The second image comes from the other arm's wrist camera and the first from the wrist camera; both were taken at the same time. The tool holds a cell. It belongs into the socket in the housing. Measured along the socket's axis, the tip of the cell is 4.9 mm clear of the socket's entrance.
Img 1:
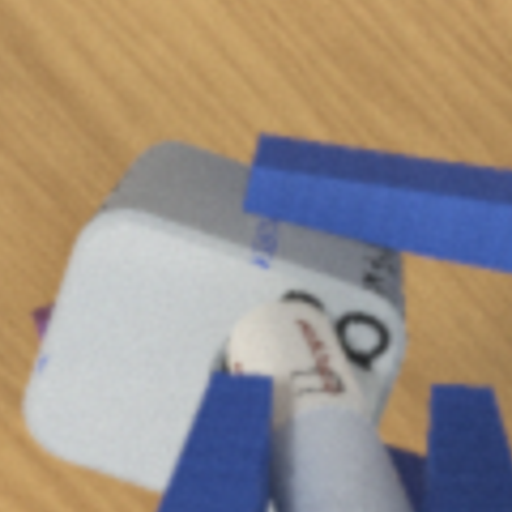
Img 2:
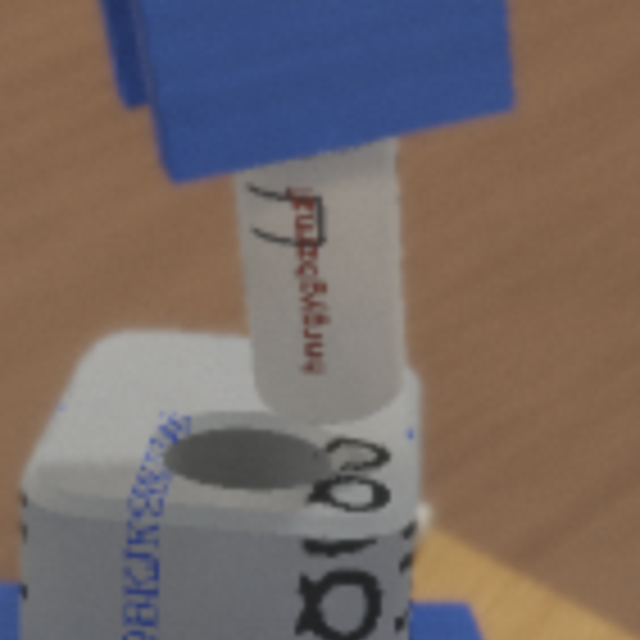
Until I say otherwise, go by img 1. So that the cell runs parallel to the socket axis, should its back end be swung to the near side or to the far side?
Near side
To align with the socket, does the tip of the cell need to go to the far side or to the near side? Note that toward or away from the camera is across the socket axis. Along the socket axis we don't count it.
Far side
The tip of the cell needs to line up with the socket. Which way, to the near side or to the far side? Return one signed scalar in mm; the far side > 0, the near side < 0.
5
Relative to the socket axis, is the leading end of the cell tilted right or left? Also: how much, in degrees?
Left, 15°
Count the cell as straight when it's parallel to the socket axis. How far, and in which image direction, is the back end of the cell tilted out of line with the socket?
15° to the right
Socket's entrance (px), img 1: [278, 386]
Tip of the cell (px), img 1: [281, 347]
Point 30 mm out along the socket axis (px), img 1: [257, 501]
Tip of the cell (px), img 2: [330, 381]
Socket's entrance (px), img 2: [248, 448]
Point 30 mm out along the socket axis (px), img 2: [269, 16]
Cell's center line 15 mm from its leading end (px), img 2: [316, 194]
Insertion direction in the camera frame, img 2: [-0.04, 0.94, 0.34]
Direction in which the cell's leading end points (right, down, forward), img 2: [0.10, 0.82, 0.57]
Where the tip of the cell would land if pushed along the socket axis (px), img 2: [326, 447]
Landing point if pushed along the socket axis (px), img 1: [284, 333]
